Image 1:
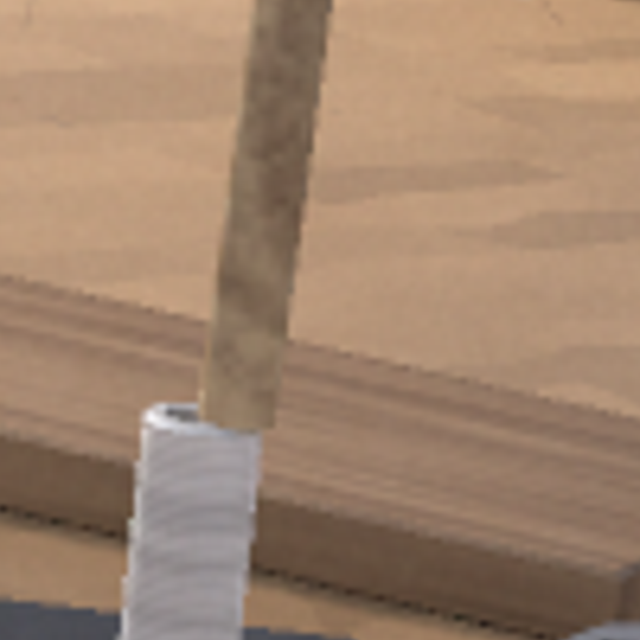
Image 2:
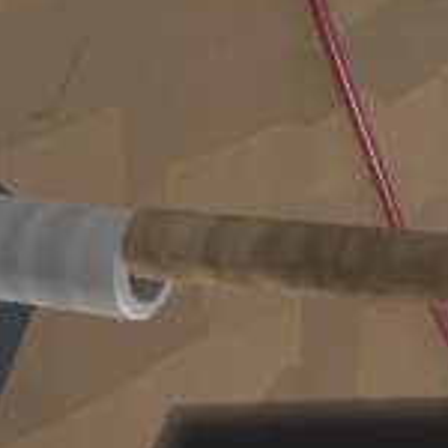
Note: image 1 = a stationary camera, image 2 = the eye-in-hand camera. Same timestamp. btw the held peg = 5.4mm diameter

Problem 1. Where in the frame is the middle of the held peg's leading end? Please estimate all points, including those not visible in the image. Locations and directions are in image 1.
(235, 419)
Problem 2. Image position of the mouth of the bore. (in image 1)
(204, 415)
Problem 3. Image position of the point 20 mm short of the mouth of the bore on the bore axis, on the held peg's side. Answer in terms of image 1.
(235, 132)
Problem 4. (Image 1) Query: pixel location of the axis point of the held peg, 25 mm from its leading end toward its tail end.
(283, 67)
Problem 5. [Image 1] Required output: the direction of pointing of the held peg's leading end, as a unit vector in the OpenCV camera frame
[-0.14, 0.97, 0.22]
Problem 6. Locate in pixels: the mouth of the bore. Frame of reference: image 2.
(149, 267)
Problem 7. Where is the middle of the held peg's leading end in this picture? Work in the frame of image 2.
(144, 242)
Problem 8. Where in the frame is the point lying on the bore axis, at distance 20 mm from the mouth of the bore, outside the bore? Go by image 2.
(385, 300)
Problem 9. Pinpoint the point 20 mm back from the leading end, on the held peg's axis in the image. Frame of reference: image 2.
(382, 264)
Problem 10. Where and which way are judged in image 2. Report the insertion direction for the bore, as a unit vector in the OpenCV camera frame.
[-0.96, -0.11, 0.27]
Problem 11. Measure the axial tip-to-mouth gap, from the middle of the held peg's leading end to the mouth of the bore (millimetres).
0 mm
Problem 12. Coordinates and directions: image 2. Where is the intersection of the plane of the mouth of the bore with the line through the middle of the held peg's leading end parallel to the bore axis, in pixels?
(141, 242)
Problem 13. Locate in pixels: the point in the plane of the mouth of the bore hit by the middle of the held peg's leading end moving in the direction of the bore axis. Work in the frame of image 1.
(235, 423)
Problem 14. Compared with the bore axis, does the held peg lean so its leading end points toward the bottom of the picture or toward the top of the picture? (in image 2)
Down
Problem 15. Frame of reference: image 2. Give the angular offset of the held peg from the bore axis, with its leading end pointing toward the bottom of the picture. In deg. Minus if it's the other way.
2
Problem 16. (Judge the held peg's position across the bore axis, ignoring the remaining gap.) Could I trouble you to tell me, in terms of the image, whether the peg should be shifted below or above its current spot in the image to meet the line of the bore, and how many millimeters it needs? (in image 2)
Below, 2 mm
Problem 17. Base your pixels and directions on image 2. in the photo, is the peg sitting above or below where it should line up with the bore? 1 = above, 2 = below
1
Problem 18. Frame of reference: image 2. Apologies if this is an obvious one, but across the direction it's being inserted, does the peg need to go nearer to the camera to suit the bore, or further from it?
further
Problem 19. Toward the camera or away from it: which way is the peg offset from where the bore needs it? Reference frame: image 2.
Toward
